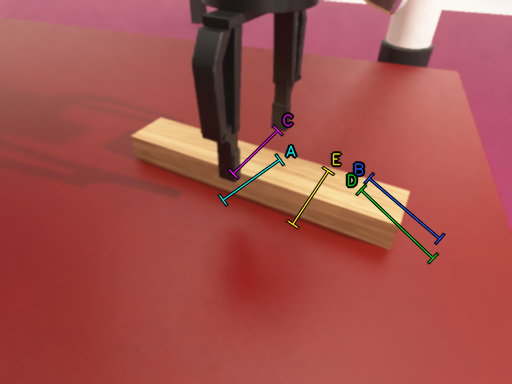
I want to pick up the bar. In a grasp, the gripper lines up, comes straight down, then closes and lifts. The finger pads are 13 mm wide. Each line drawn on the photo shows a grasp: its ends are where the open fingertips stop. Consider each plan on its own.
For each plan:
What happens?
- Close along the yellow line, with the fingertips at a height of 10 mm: It's held firmly, and lifts cleanly.
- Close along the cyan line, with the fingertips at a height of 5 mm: It's held firmly, and lifts cleanly.
